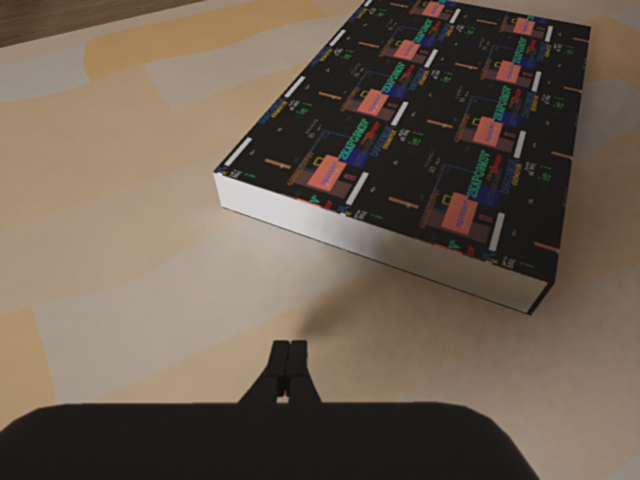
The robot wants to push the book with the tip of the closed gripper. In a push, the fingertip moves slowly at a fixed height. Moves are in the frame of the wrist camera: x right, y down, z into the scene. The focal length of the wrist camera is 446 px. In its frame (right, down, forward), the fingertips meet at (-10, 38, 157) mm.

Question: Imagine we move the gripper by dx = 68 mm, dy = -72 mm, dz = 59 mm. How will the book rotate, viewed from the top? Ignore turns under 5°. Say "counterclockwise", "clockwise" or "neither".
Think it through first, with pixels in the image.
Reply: The push goes from (290, 349) to (439, 170).
In the image, it goes mostly up.
The center of mass is at (431, 104). Projected to the push's height, it's at (430, 109).
The push's line passes right of the center of mass.
Pushing up, right of the center of mass, turns it counterclockwise.
Answer: counterclockwise

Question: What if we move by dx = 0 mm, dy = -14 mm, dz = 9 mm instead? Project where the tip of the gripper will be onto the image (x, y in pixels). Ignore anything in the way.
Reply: (292, 304)
